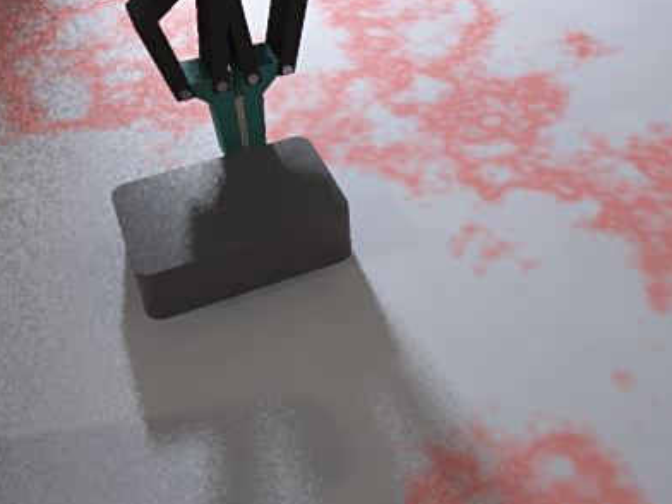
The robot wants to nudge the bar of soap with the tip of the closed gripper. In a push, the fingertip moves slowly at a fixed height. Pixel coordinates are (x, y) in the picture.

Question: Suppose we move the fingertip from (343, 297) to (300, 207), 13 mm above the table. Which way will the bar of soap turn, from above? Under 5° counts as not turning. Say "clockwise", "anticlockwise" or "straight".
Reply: anticlockwise
